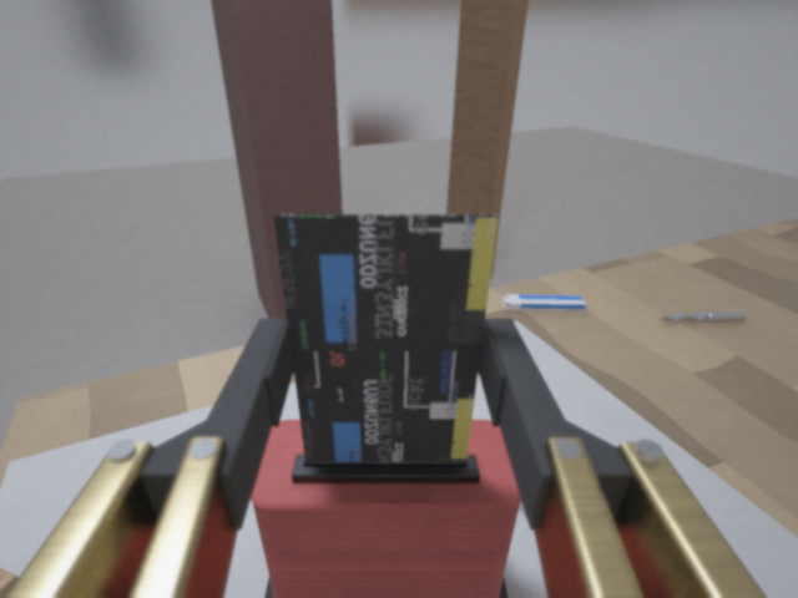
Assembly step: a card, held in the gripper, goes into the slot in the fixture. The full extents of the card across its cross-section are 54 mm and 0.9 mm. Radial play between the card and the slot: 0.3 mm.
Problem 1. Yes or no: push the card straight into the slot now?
Yes. It's lined up and straight, so guide it straight in.
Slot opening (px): (385, 464)
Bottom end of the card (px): (385, 460)
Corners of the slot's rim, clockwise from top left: (307, 462), (464, 462), (465, 466), (306, 466)
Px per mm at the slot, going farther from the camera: 2.4
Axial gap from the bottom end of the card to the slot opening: 1.6 mm
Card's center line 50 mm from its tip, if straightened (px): (385, 338)
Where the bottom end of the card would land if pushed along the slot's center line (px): (385, 464)
